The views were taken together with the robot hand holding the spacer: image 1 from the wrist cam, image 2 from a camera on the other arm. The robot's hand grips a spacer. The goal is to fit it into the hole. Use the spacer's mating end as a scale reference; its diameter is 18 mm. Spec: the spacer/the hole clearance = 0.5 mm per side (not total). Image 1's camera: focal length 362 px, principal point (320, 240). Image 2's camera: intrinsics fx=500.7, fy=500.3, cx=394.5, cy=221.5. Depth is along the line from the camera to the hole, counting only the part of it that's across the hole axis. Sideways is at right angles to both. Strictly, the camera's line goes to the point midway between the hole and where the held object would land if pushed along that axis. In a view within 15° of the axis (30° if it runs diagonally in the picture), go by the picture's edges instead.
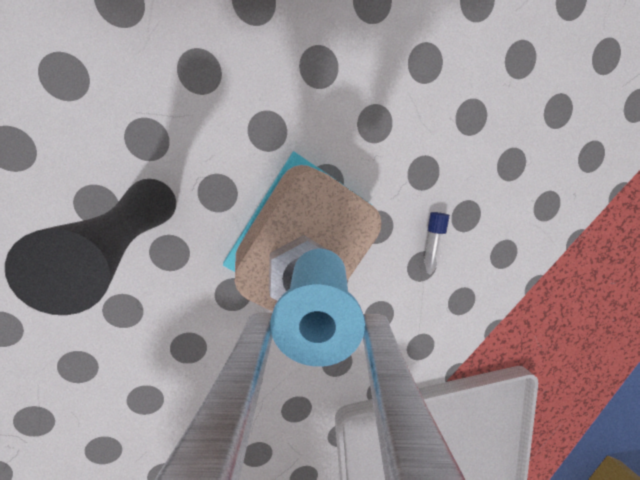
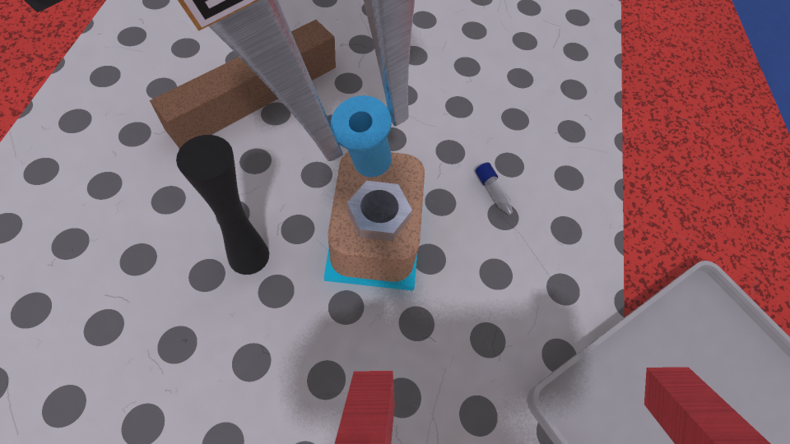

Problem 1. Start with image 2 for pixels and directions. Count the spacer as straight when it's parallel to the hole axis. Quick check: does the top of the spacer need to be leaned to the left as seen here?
No.
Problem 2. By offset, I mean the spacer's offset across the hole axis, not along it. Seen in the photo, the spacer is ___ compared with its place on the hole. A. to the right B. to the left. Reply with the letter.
B
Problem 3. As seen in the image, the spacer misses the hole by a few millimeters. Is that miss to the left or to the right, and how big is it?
To the left, 5.2 mm
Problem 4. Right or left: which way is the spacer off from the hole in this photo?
It's off to the left.
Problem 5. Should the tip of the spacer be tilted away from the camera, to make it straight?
No
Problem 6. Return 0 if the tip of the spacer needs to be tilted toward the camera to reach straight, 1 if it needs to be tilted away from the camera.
0
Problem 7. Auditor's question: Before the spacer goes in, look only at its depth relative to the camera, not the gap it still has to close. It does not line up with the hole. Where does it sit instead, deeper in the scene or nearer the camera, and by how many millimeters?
Deeper in the scene, 10.4 mm
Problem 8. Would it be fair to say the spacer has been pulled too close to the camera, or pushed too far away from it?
pushed
